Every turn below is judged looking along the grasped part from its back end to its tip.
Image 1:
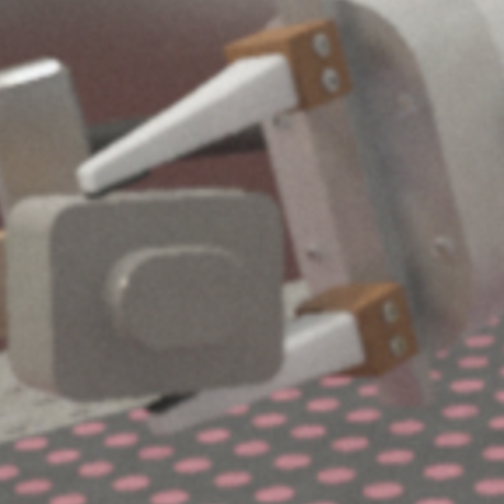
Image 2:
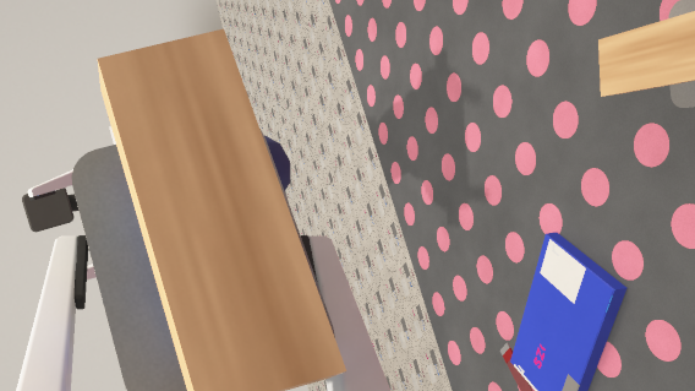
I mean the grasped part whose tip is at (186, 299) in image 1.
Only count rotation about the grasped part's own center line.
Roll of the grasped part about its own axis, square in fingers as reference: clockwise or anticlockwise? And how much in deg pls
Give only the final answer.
anticlockwise, 15°
